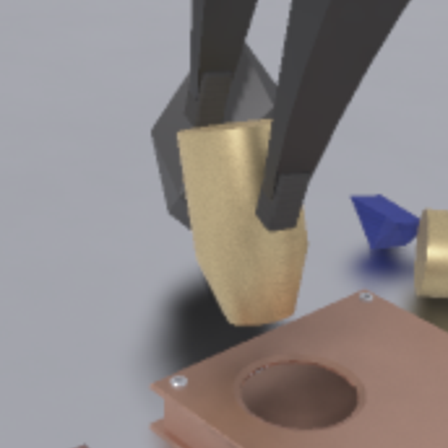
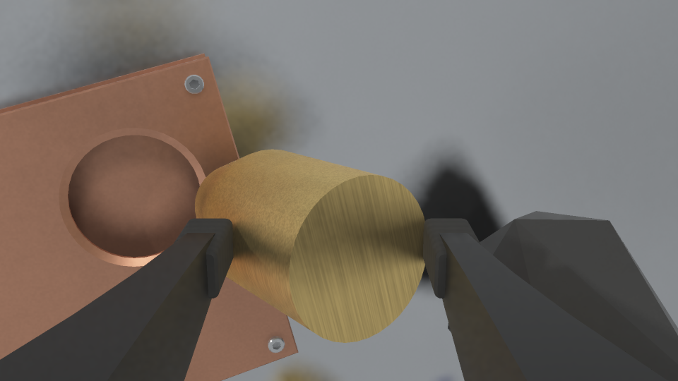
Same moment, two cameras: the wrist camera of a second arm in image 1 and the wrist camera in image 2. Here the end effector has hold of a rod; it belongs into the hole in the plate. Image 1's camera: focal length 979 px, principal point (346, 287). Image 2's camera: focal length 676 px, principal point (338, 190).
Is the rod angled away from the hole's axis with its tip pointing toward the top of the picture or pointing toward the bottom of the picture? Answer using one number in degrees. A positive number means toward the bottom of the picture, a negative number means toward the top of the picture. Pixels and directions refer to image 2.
1.7
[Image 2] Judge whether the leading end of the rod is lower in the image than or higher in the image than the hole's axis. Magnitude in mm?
0.4 mm higher
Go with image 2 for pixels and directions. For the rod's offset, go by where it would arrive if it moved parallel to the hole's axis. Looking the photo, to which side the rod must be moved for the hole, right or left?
Left
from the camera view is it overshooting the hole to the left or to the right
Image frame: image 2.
to the right
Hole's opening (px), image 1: (300, 390)
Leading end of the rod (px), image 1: (261, 315)
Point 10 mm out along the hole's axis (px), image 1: (303, 360)
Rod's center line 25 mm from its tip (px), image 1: (249, 230)
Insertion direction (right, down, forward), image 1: [-0.10, 0.87, 0.48]
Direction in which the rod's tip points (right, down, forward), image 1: [0.11, 0.97, 0.23]
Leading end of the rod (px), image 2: (230, 202)
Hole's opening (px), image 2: (136, 198)
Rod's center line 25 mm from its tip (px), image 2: (281, 224)
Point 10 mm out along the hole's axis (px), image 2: (135, 209)
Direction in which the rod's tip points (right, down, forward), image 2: [-0.57, -0.18, 0.80]
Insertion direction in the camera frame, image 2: [-0.26, -0.24, 0.93]
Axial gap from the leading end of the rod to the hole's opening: 11.6 mm
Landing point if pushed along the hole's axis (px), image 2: (225, 191)
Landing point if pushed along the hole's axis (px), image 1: (259, 349)
